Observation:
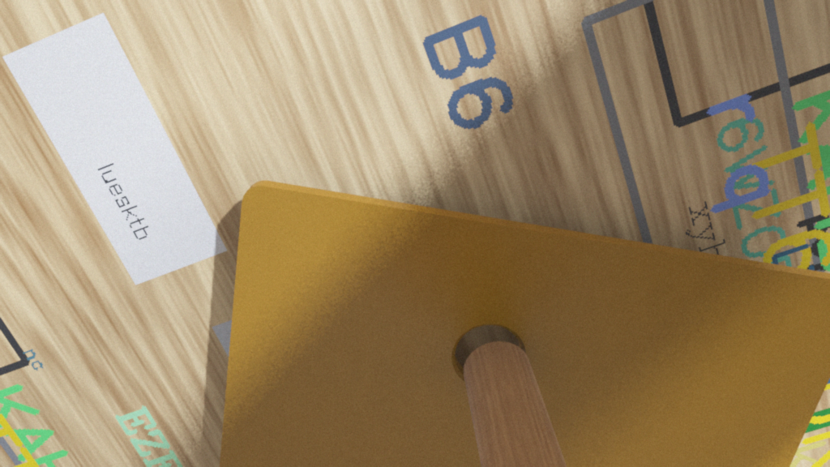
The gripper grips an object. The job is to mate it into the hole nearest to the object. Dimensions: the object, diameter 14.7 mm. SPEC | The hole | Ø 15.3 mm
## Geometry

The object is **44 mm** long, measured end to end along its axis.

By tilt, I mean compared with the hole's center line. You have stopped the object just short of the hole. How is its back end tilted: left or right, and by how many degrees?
Right, 2°

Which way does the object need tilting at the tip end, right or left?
Right

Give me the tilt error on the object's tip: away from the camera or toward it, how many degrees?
Toward the camera, 5°

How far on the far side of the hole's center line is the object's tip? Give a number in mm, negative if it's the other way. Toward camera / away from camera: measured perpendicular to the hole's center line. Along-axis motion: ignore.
1.4

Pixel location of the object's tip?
(496, 369)

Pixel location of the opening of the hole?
(488, 356)

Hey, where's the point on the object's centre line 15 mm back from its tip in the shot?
(509, 415)

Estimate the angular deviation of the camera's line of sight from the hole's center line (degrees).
31

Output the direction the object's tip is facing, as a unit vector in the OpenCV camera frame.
[-0.05, -0.42, 0.91]

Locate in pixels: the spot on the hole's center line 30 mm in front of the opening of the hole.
(506, 442)

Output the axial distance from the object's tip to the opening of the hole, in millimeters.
3.5

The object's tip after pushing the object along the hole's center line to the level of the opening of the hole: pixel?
(494, 361)
